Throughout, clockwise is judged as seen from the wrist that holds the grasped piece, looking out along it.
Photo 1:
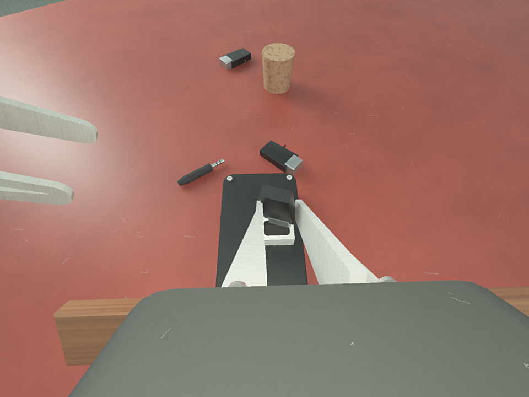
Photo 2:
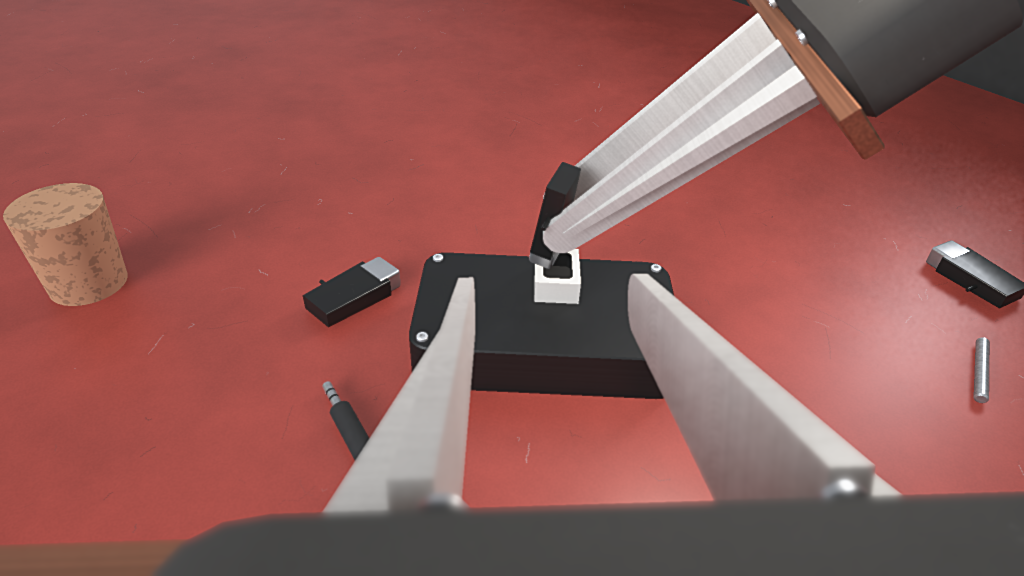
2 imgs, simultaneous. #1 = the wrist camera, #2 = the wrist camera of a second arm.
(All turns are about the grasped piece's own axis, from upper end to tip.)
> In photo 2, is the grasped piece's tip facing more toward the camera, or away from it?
Away
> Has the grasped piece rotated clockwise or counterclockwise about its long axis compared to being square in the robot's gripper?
Clockwise
